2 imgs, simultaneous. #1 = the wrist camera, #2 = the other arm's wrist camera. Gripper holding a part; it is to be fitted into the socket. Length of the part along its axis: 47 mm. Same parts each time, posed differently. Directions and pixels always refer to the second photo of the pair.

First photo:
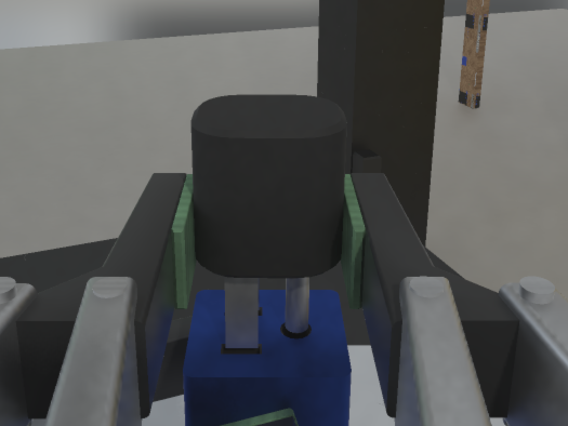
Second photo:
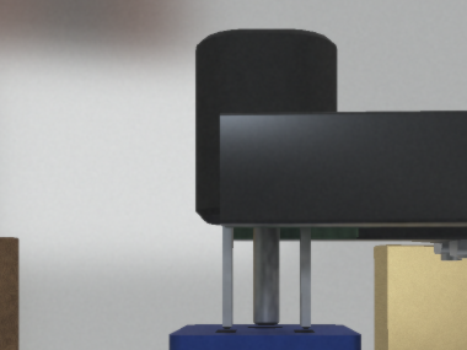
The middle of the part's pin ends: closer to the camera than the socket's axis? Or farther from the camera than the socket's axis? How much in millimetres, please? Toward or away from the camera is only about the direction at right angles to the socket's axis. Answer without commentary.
0 mm
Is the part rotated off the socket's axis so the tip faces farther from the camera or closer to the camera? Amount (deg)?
0°
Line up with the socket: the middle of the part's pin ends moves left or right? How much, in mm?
0 mm
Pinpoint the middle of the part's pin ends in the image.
(266, 326)
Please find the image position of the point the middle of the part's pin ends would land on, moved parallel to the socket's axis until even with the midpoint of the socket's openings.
(266, 329)
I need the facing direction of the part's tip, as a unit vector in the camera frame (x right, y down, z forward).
[0.00, 1.00, -0.01]

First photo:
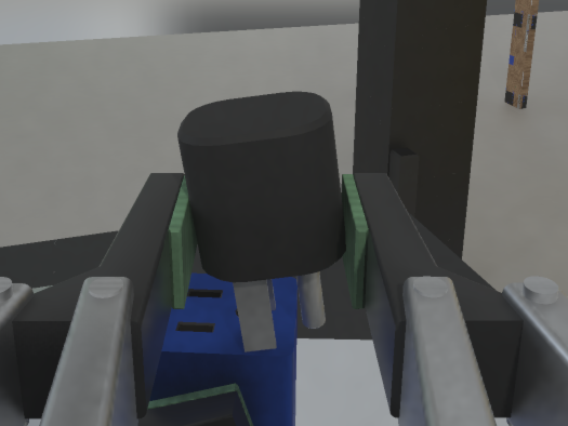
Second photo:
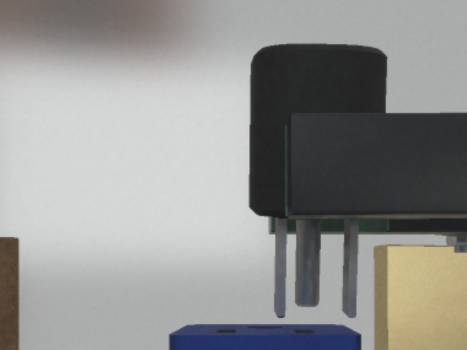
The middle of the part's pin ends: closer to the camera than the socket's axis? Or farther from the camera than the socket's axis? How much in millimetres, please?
14 mm farther
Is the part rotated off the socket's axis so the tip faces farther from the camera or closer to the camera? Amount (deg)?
8° farther
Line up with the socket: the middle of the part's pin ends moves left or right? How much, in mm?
8 mm left
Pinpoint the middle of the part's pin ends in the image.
(310, 310)
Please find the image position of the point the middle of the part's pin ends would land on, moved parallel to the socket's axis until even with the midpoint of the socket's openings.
(310, 324)
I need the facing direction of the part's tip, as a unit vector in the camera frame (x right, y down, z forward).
[-0.01, 0.99, 0.12]
